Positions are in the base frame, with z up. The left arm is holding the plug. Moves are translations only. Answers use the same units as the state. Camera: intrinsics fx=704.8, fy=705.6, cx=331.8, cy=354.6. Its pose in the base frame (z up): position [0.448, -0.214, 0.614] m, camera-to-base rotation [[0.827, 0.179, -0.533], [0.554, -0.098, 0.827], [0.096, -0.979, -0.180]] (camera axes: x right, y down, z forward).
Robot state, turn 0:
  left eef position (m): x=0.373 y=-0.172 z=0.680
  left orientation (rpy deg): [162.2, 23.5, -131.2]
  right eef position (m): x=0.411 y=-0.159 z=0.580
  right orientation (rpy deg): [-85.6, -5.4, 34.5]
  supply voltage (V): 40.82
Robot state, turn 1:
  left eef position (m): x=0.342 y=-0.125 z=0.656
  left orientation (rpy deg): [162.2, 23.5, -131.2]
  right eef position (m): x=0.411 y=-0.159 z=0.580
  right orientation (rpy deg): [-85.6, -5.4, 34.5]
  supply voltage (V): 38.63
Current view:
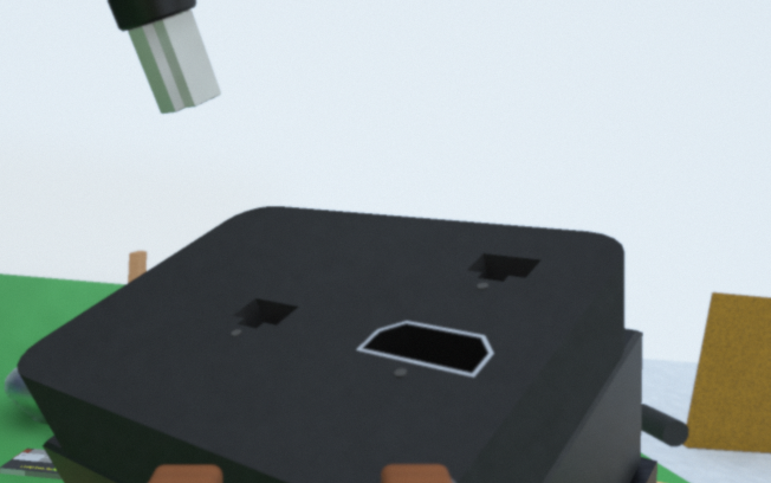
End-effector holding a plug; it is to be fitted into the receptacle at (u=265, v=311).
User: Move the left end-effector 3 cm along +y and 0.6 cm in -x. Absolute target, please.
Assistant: x=0.336 y=-0.095 z=0.656
